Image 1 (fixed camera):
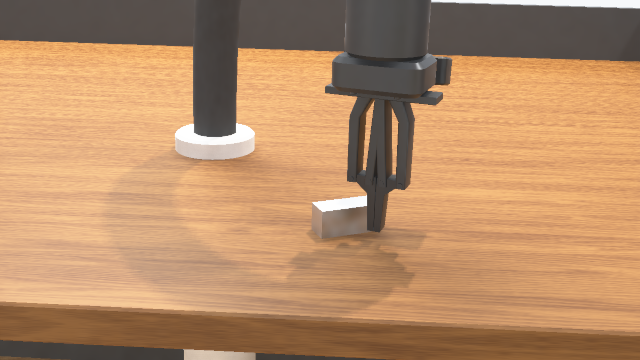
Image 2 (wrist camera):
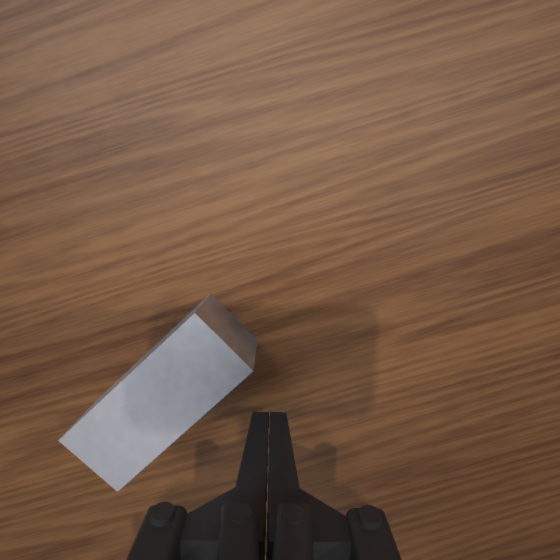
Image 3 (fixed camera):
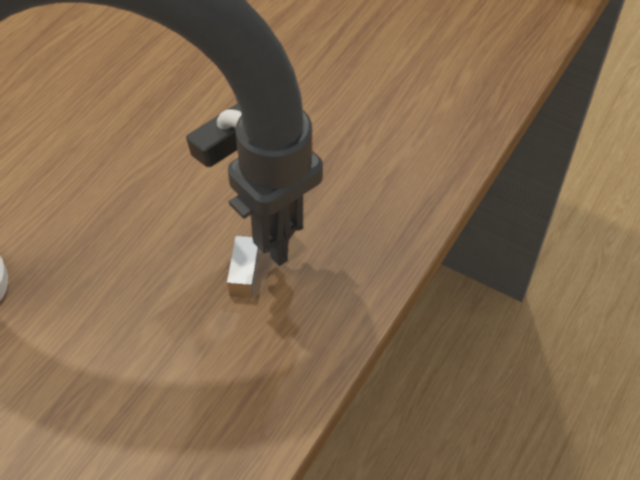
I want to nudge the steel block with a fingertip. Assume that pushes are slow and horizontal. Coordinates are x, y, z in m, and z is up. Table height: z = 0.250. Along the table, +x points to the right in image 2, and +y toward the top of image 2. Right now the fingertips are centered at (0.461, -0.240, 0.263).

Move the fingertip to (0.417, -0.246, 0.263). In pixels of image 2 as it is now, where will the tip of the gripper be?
(128, 451)

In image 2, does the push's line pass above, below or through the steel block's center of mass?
Below it

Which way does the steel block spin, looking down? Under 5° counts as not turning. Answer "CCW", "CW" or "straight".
CW

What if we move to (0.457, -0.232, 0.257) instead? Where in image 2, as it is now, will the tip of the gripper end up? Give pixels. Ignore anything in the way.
(257, 399)

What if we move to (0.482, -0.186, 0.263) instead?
(338, 261)
